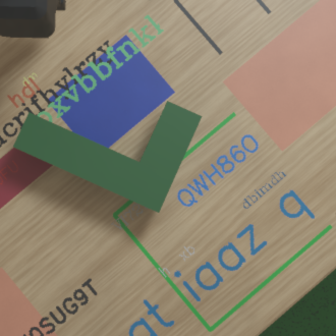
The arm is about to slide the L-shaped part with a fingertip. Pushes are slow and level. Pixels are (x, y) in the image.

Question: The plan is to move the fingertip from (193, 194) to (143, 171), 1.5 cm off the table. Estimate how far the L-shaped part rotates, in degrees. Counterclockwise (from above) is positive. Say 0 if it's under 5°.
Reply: 0

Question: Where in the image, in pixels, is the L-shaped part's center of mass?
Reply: (116, 156)

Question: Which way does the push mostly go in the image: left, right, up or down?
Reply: left
